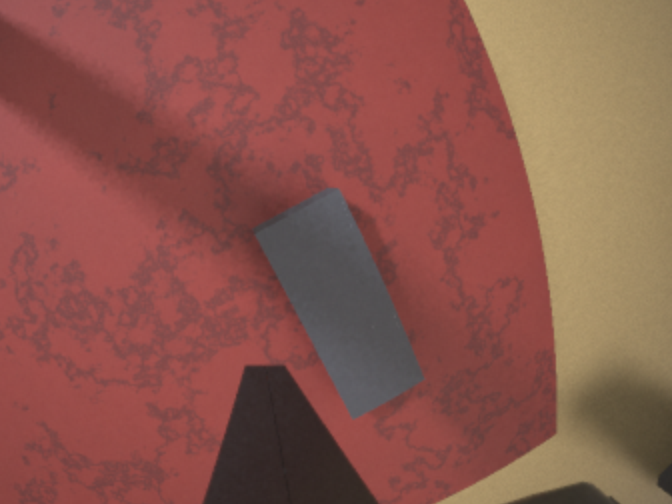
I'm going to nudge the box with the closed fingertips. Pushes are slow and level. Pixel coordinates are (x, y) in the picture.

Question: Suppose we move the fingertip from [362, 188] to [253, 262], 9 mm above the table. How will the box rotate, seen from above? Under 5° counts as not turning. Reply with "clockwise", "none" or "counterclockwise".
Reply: counterclockwise
